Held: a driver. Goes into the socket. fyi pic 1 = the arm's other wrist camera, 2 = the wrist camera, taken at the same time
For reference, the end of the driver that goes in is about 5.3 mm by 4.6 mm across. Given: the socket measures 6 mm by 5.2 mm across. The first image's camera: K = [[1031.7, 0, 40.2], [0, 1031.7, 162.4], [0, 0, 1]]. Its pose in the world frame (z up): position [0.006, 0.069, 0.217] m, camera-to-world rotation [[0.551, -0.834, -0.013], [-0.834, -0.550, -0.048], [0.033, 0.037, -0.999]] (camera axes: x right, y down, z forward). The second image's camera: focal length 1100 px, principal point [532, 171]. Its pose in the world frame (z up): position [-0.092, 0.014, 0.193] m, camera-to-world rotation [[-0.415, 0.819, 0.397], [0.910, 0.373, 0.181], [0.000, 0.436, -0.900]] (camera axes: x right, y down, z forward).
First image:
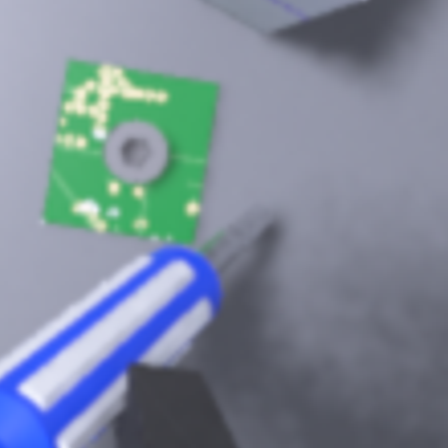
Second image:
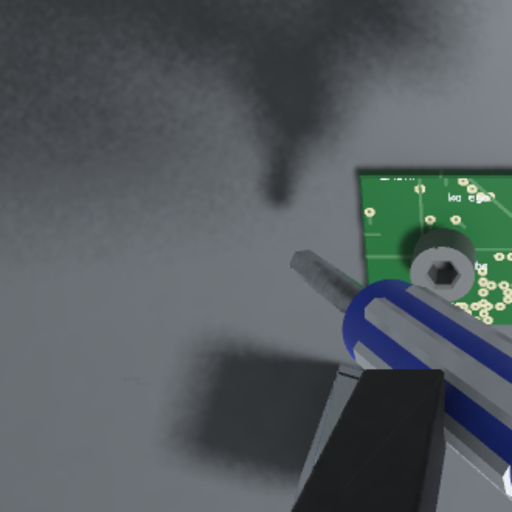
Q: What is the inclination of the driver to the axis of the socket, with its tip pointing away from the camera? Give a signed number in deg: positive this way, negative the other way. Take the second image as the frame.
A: 24
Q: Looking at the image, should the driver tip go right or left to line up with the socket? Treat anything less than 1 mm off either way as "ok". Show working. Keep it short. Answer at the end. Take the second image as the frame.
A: Tip at [302, 262], socket at [442, 274]
Gap along the axis ≈ 9.5 mm
Pushed straight in, it lands at [312, 236]
Its miss has a component of 135.6 px left
Scale that way ≈ 5.27 px/mm
Offset = 135.6 / 5.27 = 25.7 mm
So: Right
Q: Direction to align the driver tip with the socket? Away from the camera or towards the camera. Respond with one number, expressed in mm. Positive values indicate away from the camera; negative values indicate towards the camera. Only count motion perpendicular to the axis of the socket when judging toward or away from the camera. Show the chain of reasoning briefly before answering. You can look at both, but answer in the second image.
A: Tip at [302, 262], socket at [442, 274]
Gap along the axis ≈ 9.5 mm
Pushed straight in, it lands at [312, 236]
Its miss has a component of 7.0 px towards the camera
Scale that way ≈ 4.5 px/mm
Offset = 7.0 / 4.5 = 1.6 mm
So: 1.6
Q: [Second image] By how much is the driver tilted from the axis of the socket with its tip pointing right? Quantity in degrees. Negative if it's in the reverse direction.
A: -22
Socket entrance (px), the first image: [136, 152]
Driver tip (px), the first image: [260, 216]
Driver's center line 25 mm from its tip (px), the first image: [217, 253]
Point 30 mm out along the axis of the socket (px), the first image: [158, 156]
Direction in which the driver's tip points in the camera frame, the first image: [0.47, -0.21, 0.85]
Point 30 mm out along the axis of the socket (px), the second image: [429, 367]
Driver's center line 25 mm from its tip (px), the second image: [346, 294]
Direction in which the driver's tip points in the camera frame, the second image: [-0.47, -0.14, 0.87]
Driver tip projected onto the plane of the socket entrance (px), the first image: [248, 212]
